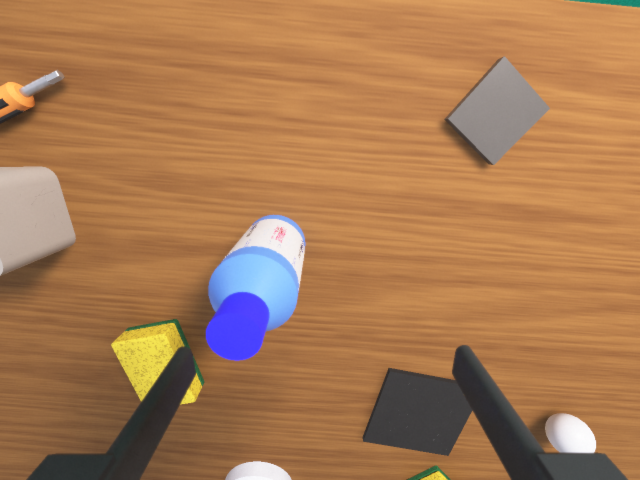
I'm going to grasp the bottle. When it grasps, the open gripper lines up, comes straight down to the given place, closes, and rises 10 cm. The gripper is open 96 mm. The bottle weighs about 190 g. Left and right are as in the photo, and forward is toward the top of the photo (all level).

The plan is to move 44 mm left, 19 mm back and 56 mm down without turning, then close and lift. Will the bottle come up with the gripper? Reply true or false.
true

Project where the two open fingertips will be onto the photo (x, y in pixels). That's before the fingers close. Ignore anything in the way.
(163, 317) and (329, 316)

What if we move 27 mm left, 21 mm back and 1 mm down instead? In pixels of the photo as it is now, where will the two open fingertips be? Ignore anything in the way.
(136, 401) and (375, 401)

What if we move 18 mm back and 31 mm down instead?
(226, 345) and (420, 344)
